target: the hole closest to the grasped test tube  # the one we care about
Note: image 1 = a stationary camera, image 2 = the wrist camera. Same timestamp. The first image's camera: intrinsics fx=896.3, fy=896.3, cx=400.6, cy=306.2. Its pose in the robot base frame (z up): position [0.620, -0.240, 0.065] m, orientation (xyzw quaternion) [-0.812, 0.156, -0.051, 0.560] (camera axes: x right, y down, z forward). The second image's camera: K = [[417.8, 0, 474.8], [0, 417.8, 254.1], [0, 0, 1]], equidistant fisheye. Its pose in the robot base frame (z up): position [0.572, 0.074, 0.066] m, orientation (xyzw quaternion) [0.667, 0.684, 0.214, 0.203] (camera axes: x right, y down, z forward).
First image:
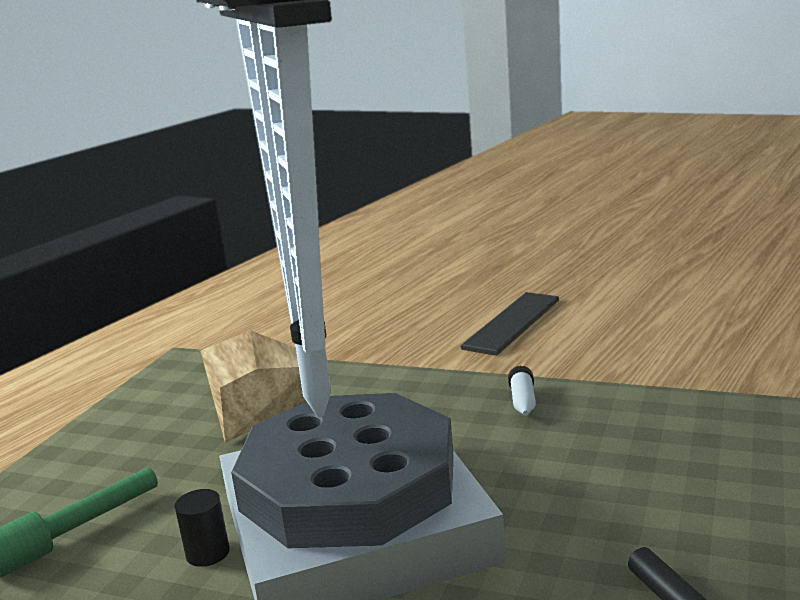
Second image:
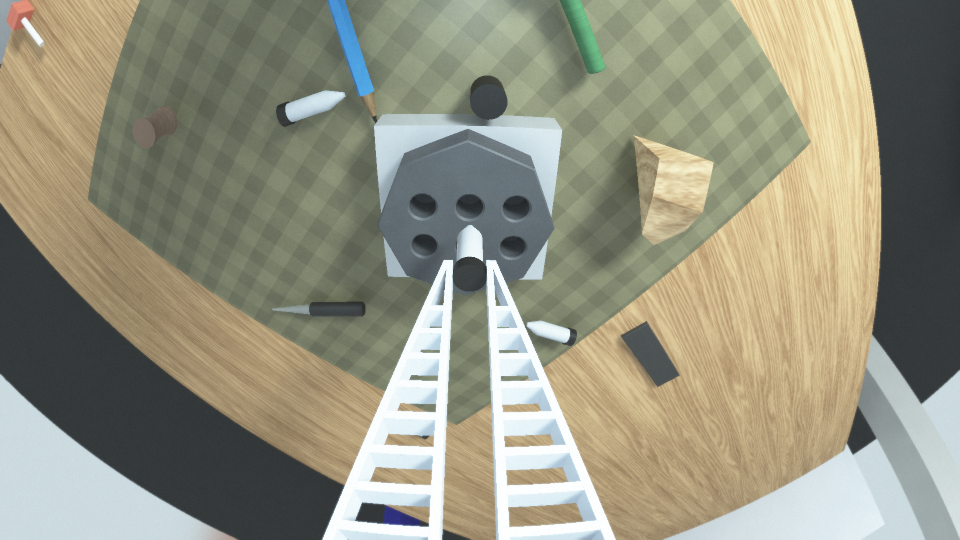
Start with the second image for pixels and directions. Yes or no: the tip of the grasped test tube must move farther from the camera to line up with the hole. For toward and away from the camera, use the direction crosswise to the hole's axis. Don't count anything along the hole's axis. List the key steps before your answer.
The second image: leading end at [469, 227], hole at [469, 207]
The first image: leading end at [320, 415], hole at [317, 447]
Let g be the gap along the axis, d the offset away from the second image's camera, and s the offset to the right in the second image
s ≈ 0.3 mm
In the second image it looks 9.2 mm out along the axis: 0.47 g + 0.88 d = 9.2
In the first image it looks 12.2 mm out along the axis: 0.87 g + 0.09 d + 0.49 s = 12.2
Solving: g = 13.5 mm, d = 3.2 mm
=> no
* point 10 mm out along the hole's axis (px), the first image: [313, 425]
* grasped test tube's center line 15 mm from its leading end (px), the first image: [315, 382]
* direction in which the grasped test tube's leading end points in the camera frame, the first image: [0.09, 0.93, 0.37]
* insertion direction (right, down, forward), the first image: [0.09, 0.93, 0.37]
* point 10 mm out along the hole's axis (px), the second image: [469, 217]
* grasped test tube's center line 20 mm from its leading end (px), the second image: [469, 250]
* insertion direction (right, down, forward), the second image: [-0.01, -0.56, 0.83]
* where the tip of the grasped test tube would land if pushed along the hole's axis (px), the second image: [470, 213]
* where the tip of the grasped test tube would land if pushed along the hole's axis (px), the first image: [324, 445]
